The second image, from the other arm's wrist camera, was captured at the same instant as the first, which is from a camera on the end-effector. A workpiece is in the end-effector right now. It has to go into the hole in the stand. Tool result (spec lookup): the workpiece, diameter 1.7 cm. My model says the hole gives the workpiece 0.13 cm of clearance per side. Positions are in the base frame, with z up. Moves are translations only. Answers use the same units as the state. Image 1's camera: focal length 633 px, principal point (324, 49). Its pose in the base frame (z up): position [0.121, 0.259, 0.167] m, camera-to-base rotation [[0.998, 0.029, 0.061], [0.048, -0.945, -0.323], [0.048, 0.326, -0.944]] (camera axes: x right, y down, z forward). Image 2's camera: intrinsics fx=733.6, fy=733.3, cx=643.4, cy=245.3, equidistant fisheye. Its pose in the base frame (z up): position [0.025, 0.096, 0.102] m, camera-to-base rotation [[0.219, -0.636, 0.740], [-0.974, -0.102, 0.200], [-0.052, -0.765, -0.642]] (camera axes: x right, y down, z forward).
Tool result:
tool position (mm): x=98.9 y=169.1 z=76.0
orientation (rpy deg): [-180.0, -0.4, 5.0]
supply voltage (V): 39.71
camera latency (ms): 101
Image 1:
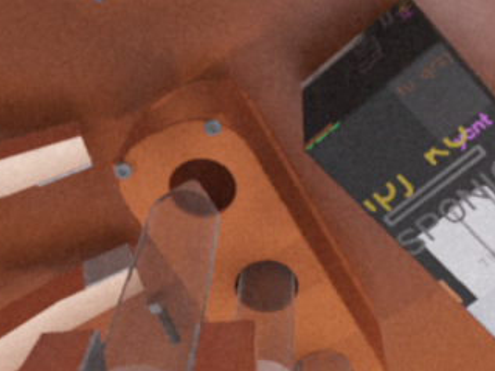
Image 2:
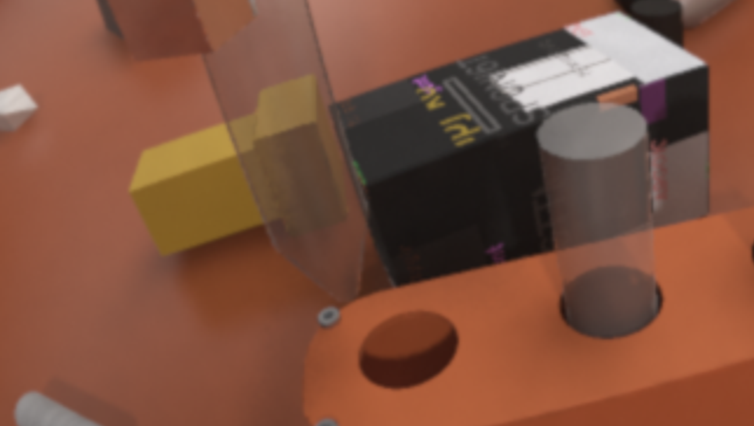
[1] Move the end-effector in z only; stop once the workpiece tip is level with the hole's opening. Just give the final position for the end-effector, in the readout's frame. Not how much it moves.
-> x=98.9 y=169.1 z=63.1

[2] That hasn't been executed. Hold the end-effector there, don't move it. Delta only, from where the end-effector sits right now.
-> x=0.0 y=0.0 z=0.0
